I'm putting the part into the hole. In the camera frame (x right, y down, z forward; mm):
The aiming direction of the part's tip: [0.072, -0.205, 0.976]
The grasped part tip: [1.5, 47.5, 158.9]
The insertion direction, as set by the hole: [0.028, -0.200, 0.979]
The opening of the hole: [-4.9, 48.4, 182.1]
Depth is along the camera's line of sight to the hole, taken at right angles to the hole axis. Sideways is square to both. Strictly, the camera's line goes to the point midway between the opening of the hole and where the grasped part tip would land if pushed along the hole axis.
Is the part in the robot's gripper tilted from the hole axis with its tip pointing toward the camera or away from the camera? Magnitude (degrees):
1 degree toward
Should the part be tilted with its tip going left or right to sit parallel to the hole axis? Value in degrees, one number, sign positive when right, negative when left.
-2
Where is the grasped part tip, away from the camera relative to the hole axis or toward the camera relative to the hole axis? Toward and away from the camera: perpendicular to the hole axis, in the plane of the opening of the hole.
Toward
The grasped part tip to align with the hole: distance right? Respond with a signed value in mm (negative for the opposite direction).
-6.6
